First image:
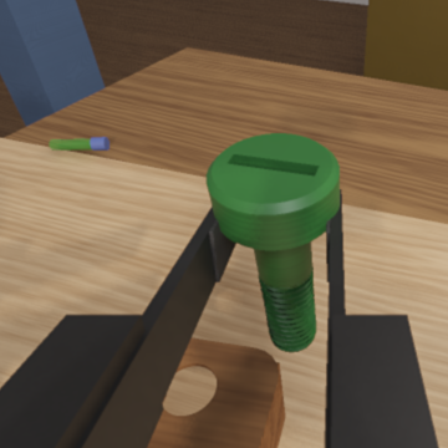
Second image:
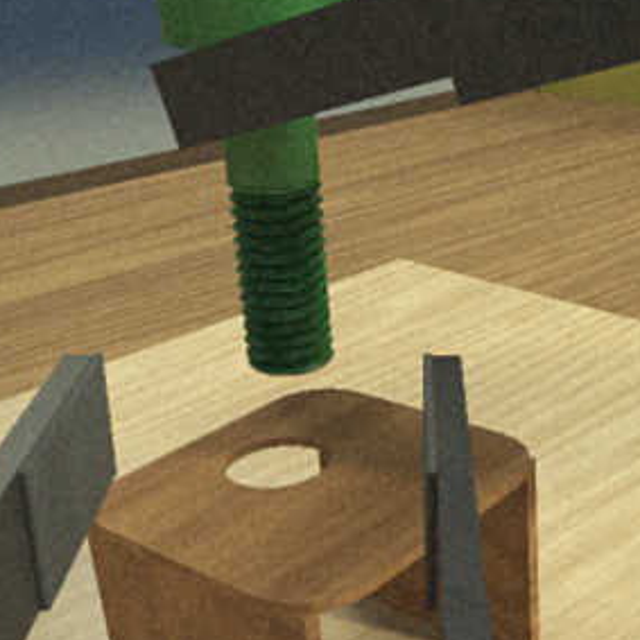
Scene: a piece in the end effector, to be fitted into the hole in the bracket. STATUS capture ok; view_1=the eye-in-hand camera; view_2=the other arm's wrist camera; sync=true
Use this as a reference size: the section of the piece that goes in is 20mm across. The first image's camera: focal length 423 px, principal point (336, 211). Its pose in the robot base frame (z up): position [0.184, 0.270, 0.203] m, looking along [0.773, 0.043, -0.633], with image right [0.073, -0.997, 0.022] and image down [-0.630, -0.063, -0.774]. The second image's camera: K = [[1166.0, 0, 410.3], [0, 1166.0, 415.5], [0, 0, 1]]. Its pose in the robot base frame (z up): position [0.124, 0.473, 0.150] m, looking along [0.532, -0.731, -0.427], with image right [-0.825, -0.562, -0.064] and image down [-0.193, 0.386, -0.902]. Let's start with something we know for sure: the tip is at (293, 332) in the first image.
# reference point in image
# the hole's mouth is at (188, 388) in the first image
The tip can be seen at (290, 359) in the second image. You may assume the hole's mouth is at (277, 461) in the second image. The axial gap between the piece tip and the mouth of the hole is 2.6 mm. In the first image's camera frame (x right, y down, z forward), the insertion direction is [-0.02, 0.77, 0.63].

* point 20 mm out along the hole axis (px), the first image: (177, 359)

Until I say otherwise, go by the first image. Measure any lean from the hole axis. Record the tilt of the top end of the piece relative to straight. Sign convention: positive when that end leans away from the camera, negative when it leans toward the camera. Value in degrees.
-1.9°

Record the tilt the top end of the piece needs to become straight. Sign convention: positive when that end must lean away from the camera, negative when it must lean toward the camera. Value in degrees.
1.9°
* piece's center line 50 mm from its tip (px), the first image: (283, 250)
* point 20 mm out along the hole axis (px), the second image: (265, 364)
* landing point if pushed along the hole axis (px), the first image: (293, 336)
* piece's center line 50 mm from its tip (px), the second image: (269, 136)

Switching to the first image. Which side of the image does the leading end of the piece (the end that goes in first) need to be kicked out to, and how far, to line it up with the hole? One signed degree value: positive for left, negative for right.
2.0°

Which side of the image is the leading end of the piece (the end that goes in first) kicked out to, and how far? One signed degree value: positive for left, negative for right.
-2.0°

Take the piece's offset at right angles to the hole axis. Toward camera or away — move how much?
9.4 mm toward the camera.
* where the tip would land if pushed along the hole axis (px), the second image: (292, 369)

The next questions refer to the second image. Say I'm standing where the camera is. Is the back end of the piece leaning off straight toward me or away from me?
Toward

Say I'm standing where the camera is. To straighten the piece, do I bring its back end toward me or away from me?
Away
